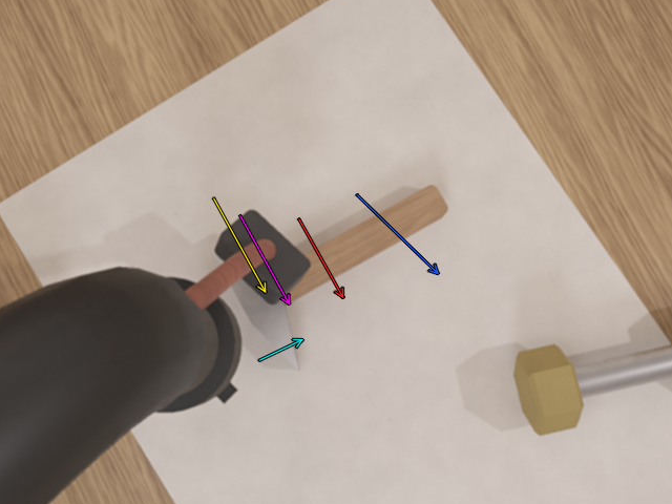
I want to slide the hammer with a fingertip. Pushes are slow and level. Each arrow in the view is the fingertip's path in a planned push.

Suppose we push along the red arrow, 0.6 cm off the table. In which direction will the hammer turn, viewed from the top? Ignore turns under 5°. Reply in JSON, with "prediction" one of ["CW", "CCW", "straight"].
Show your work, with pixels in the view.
The push goes from [298, 219] to [342, 297].
In the view, it goes mostly down.
The center of mass is at [266, 290].
The push's line passes right of the center of mass.
Pushing down, right of the center of mass, turns it clockwise.
Answer: {"prediction": "CW"}
